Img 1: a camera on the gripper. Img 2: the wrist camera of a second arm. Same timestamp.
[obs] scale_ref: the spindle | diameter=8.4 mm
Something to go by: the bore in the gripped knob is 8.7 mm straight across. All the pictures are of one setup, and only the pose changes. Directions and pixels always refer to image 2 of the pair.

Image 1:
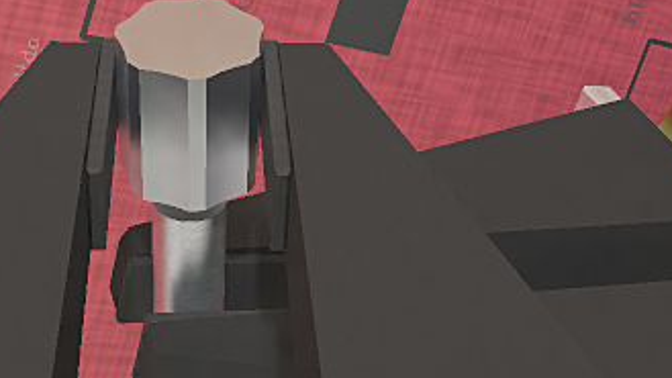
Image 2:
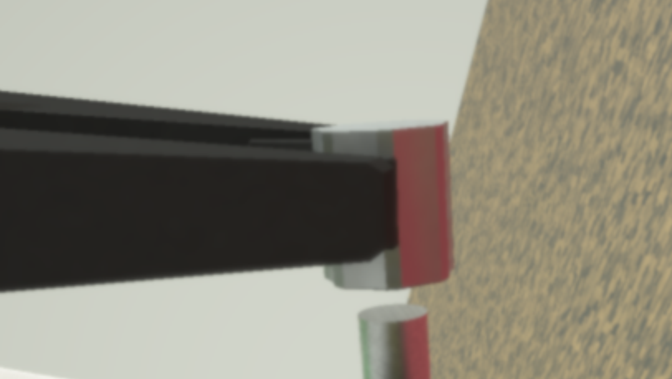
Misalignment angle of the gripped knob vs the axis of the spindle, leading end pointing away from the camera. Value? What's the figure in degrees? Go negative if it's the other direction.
-1
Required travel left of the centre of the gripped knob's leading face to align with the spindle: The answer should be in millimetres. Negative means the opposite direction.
0.0
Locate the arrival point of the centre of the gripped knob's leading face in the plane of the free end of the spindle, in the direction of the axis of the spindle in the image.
(392, 312)
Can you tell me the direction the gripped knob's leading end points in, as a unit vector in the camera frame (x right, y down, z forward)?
[0.06, 0.94, 0.35]

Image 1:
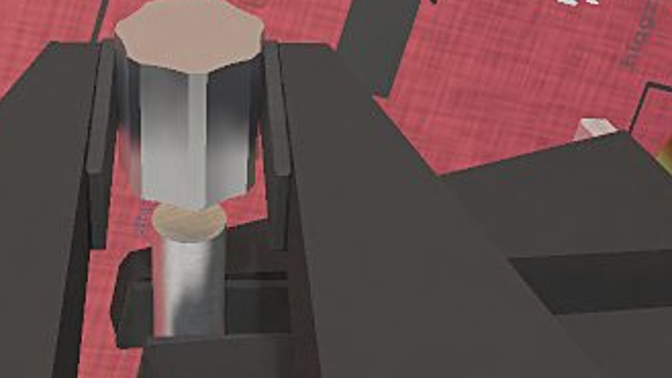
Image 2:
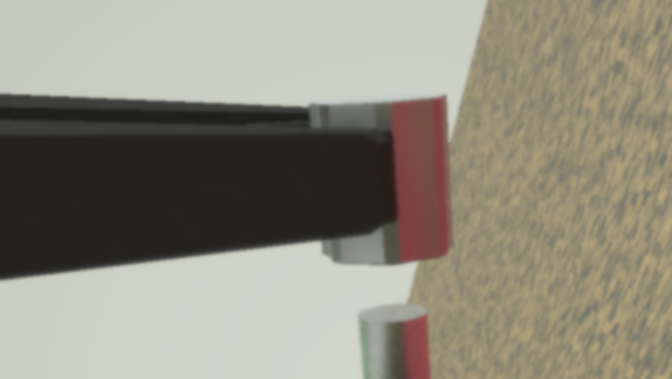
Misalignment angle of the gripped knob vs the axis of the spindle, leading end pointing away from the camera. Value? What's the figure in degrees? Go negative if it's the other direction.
0
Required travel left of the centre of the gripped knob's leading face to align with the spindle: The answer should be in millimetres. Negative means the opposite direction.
0.0
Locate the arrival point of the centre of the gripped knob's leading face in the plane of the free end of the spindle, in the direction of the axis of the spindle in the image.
(392, 312)
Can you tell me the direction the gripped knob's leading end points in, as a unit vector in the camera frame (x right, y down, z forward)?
[0.06, 0.93, 0.36]

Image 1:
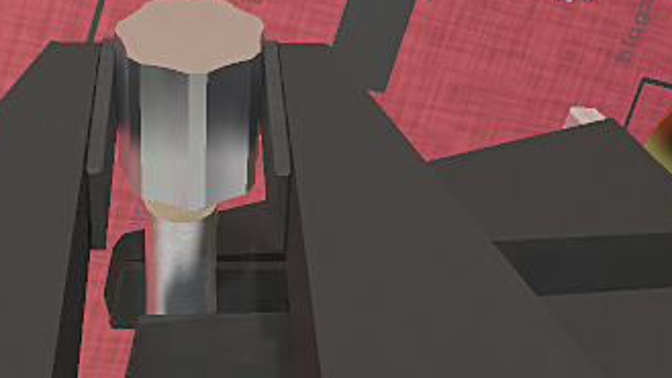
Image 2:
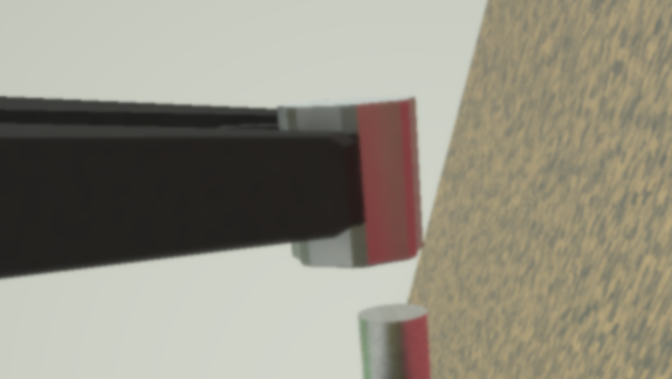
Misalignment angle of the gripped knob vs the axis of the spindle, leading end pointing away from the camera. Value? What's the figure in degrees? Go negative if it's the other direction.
0
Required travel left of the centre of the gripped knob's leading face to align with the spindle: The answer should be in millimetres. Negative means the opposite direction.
-3.5
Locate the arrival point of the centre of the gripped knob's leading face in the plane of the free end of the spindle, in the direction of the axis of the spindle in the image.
(363, 314)
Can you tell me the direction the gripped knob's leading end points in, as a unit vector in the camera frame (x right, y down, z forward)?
[0.06, 0.93, 0.36]

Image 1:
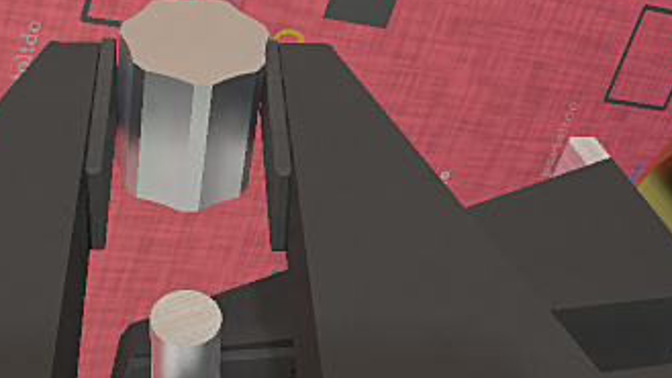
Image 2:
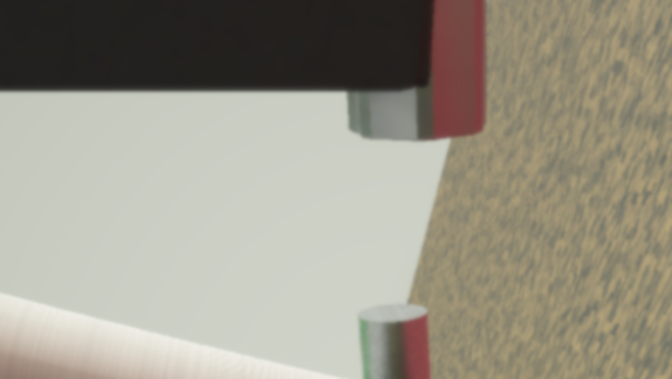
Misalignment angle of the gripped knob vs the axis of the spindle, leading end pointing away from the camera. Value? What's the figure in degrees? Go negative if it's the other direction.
5
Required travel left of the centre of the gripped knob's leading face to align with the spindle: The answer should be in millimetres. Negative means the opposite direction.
4.2
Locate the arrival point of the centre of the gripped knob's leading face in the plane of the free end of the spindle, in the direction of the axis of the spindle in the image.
(428, 312)
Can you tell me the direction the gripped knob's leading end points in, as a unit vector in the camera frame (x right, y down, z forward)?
[0.03, 0.90, 0.43]
